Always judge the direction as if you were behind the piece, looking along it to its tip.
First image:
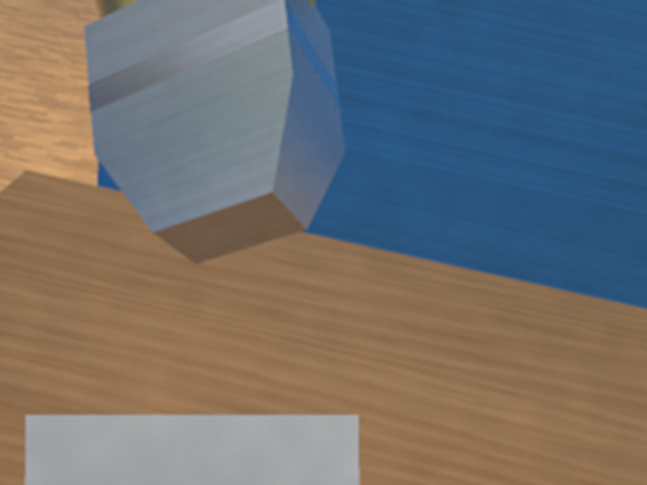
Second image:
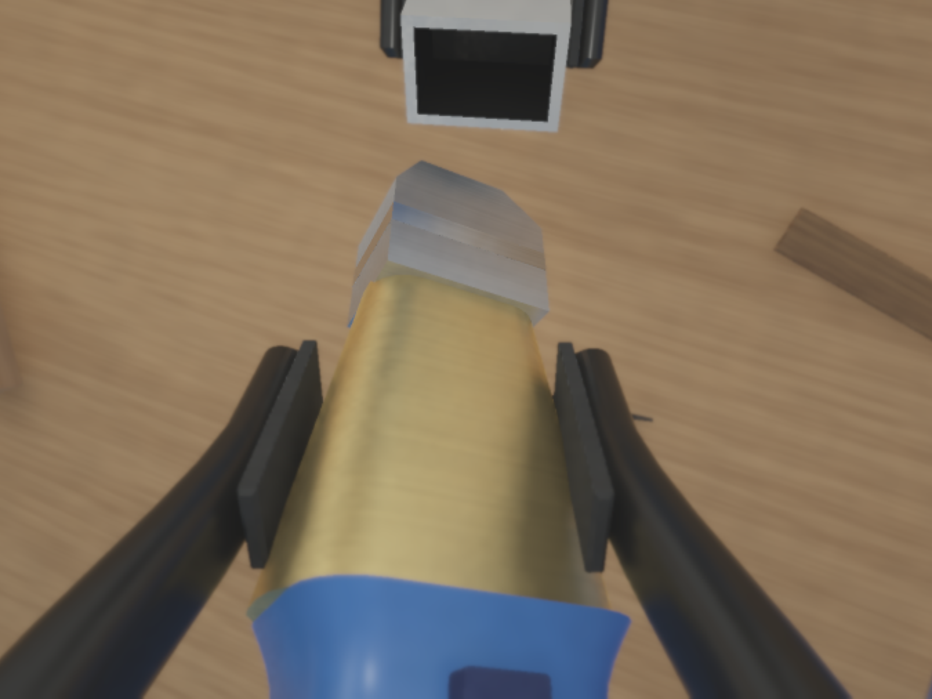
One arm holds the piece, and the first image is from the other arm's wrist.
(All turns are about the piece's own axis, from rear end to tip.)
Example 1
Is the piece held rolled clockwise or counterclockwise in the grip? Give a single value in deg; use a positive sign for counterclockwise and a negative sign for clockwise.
-26
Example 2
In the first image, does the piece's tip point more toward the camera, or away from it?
toward
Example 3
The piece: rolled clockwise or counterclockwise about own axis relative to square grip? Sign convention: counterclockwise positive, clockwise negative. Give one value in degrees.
-26
